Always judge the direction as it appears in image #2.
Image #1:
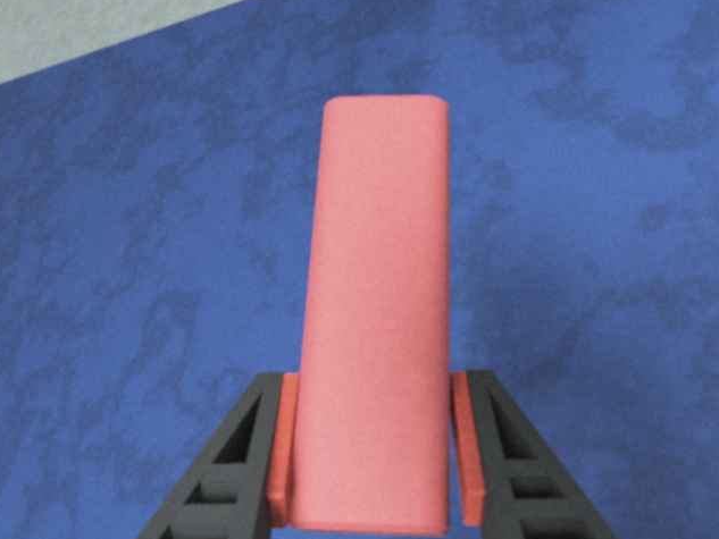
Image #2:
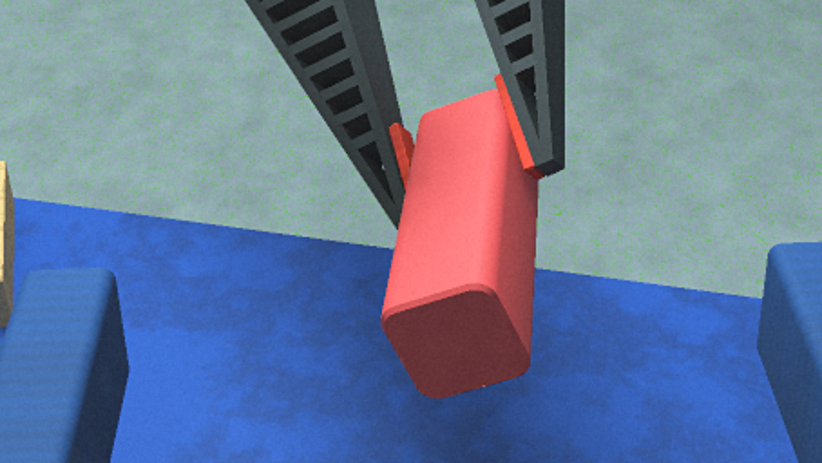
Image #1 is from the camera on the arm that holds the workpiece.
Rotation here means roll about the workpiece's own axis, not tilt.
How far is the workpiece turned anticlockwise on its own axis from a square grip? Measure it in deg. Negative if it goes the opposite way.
-5

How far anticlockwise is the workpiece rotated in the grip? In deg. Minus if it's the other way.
-5
